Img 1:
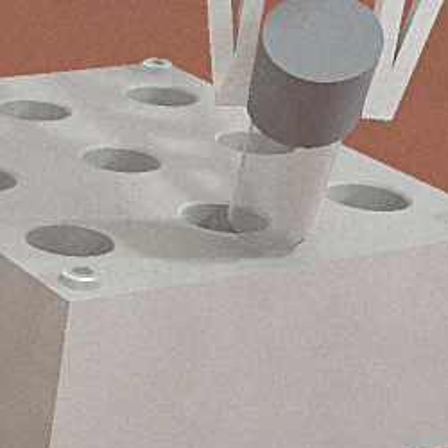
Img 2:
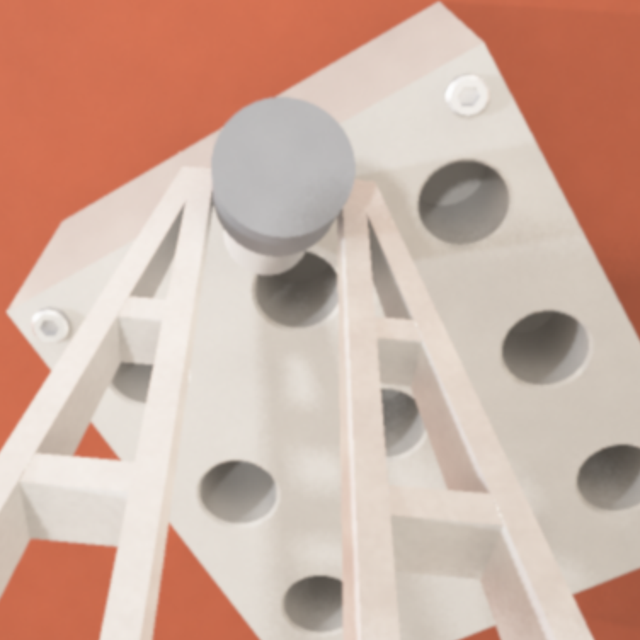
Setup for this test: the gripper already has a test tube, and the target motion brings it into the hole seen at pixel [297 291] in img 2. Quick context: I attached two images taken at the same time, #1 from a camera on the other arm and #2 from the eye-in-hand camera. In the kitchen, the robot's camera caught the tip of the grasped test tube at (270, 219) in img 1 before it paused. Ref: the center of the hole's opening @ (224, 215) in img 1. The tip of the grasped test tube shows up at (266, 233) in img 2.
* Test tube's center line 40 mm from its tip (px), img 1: (321, 40)
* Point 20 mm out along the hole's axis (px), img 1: (246, 95)
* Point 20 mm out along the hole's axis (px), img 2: (299, 355)
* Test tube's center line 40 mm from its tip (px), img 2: (282, 167)
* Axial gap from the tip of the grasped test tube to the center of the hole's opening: 4 mm
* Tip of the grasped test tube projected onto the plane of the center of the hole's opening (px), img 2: (267, 222)
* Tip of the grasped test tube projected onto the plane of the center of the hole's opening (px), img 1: (265, 245)

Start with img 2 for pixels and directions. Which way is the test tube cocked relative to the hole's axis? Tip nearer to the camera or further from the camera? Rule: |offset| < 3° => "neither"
Further

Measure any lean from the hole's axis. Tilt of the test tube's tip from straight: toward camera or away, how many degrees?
Away, 33.3°

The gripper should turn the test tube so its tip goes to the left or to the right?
So the tip goes to the right.

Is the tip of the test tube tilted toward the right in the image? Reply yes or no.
no

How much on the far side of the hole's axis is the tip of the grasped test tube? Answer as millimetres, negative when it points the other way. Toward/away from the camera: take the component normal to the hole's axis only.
-12

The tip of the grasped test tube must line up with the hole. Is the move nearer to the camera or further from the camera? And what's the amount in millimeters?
Further, 12 mm

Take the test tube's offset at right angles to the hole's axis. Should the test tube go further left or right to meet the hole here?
right

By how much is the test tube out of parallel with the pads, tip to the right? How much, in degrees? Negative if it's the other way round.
-1.4
